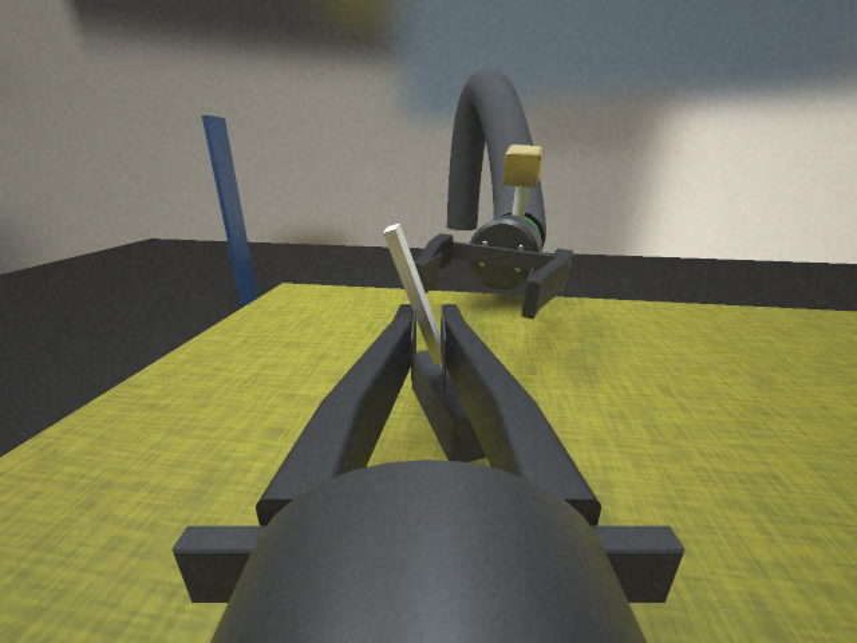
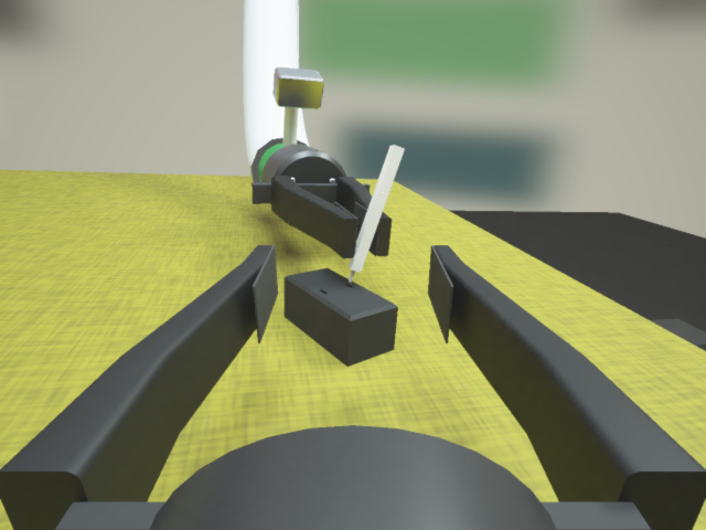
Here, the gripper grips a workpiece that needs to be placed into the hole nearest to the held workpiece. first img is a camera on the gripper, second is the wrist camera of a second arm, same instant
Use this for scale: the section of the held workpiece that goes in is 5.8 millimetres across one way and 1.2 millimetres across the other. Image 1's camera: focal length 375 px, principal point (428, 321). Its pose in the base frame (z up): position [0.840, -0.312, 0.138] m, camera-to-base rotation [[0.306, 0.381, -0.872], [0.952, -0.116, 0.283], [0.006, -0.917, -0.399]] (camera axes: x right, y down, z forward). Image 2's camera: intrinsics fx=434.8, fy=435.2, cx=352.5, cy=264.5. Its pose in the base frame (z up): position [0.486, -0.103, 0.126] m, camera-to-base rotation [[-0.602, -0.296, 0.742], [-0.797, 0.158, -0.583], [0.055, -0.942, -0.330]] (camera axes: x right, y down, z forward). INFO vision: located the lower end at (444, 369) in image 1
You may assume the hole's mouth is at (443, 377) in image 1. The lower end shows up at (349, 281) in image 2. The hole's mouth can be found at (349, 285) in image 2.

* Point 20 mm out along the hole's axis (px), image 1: (444, 344)
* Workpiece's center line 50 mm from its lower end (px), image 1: (414, 288)
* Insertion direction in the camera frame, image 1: [-0.01, 0.92, 0.40]
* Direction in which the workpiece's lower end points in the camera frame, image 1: [0.31, 0.84, 0.44]
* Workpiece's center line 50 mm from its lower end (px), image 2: (378, 200)
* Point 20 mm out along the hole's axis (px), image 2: (351, 253)
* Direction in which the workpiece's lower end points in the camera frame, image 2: [-0.33, 0.93, 0.15]
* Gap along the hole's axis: 3.7 mm
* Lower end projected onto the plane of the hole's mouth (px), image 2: (349, 287)
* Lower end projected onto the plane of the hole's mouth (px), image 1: (444, 375)
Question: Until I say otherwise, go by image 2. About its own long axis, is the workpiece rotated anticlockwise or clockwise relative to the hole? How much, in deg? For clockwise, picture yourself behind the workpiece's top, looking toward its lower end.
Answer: Can't tell exactly from this view: probably between 36.0 deg clockwise and 14.0 deg anticlockwise. A closer look or another angle would help.
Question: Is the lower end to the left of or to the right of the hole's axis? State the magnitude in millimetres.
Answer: Right, 0.1 mm
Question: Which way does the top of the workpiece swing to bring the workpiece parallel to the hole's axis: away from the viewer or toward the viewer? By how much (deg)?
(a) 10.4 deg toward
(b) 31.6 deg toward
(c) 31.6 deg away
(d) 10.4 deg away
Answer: a
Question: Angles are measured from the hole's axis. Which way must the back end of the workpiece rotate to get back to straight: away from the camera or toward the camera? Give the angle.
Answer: Toward the camera, 10.4°
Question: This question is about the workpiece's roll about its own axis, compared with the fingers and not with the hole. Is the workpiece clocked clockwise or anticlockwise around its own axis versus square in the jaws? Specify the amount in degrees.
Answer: Can't tell exactly from this view: somewhere between 50.0 deg clockwise and 1.0 deg clockwise. I'd look again from closer, or from another side.
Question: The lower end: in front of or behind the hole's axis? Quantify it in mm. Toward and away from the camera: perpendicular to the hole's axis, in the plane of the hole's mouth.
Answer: In front, 1.9 mm
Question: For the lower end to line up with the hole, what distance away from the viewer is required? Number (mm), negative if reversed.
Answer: 1.9
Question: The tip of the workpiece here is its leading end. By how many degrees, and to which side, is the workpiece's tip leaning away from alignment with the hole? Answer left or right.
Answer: 16.0 degrees, left
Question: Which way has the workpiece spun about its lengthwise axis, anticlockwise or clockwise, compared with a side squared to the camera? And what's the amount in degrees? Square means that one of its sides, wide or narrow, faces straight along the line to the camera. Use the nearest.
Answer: Hard to tell from this view: probably between 20.0 deg clockwise and 32.0 deg anticlockwise. A closer look or another angle would help.
